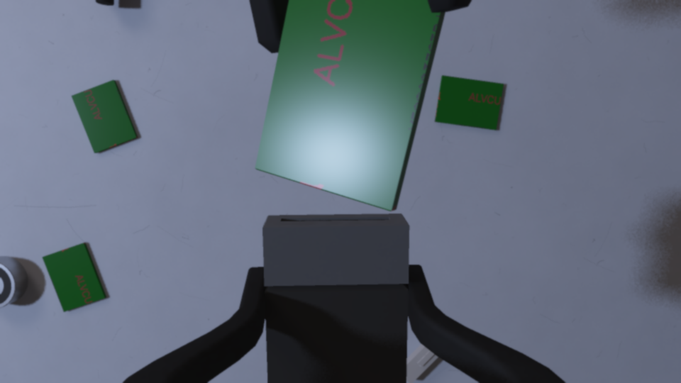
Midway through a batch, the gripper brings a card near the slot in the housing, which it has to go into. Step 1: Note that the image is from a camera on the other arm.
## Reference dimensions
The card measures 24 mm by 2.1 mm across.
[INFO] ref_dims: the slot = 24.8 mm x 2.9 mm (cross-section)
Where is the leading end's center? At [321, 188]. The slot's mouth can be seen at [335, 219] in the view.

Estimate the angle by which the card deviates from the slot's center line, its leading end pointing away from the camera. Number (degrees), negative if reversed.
-1
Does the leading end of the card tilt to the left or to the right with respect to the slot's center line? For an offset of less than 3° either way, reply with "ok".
Left
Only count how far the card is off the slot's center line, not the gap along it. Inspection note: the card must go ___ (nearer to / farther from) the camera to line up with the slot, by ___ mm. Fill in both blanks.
Farther from, 37 mm
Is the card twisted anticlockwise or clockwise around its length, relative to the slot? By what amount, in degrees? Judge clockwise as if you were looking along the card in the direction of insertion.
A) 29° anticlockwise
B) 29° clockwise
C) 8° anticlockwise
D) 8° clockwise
B
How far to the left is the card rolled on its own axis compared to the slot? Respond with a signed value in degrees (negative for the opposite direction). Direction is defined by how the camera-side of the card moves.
29
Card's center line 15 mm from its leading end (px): [343, 91]
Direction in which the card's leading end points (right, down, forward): [-0.22, 0.96, 0.15]
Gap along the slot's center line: 14 mm
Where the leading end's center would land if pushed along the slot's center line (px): [322, 276]
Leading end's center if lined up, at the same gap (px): [335, 158]
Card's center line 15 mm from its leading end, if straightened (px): [320, 88]
